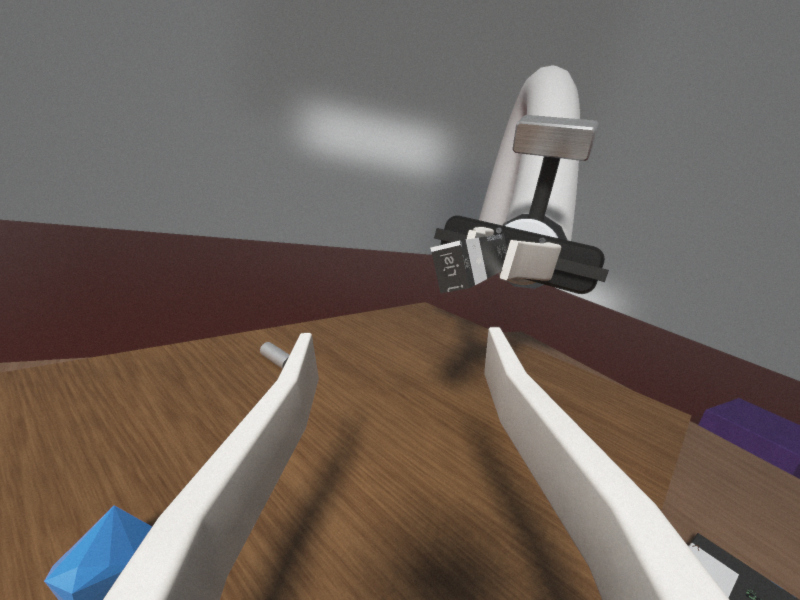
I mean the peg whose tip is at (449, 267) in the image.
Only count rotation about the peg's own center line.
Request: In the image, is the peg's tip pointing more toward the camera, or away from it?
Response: toward

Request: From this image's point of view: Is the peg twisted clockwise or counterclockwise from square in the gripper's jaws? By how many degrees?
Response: 27° counterclockwise
